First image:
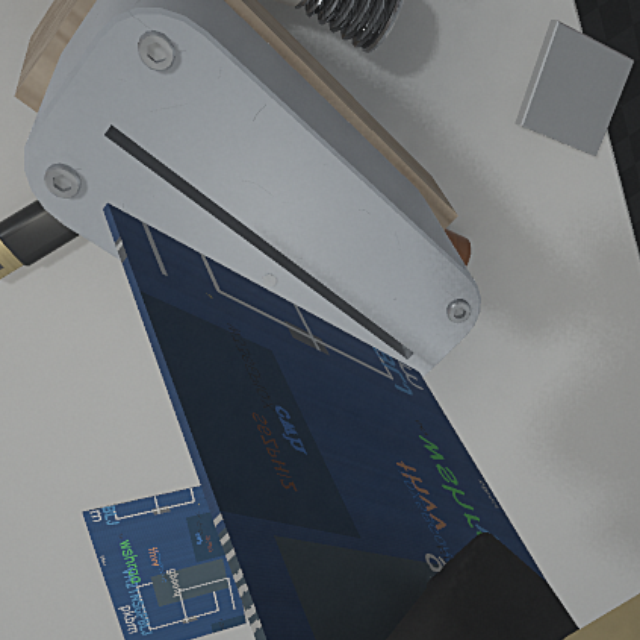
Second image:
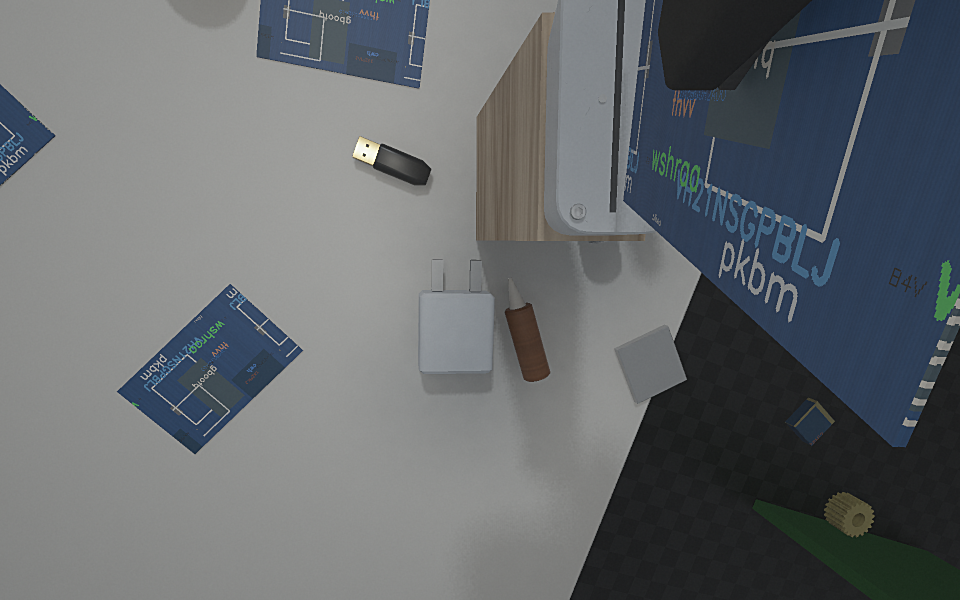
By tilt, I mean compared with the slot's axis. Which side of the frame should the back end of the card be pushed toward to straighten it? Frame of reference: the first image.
Left

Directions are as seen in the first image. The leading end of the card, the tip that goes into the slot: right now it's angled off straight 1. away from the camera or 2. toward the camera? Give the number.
2

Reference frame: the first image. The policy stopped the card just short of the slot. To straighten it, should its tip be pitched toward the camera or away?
Its tip should be pitched away from the camera.

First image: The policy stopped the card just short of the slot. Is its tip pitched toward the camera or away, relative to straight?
Its tip is pitched toward the camera.

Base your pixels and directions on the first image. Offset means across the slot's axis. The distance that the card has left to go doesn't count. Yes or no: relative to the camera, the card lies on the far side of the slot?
No

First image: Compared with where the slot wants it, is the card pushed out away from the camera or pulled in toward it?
Pulled in

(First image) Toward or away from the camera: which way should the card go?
Away from the camera
